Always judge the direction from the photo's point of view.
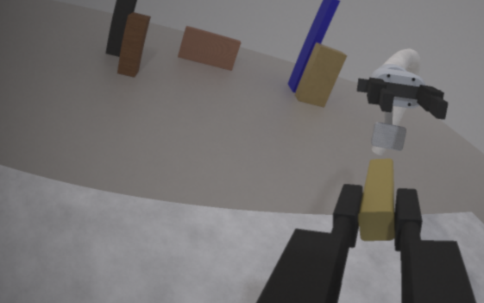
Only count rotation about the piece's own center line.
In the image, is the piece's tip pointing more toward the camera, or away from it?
Away
